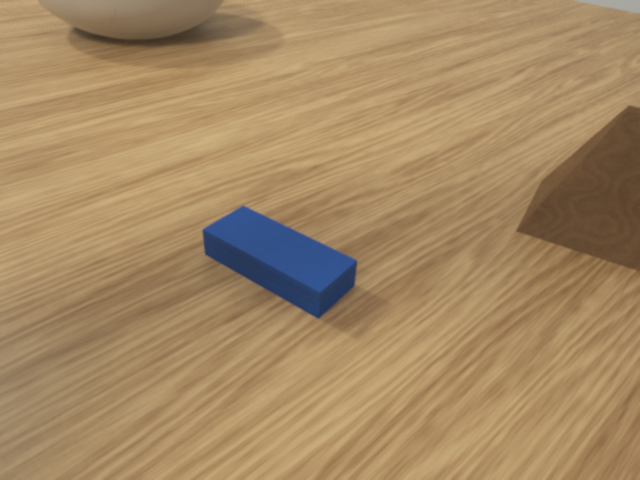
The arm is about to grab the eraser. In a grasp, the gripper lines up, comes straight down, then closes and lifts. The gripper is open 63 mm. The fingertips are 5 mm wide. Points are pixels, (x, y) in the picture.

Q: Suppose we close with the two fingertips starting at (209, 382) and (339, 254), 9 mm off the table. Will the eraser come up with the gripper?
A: No
